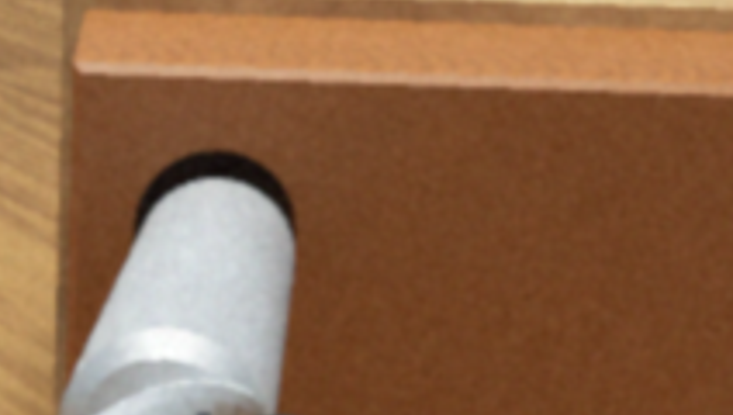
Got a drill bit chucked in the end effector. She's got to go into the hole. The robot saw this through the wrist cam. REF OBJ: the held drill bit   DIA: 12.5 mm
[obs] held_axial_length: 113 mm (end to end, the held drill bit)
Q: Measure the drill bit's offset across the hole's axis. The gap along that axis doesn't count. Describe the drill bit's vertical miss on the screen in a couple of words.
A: Too far down

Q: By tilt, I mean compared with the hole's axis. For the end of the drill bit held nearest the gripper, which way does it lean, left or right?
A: left

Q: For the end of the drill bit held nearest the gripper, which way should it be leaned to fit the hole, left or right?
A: right
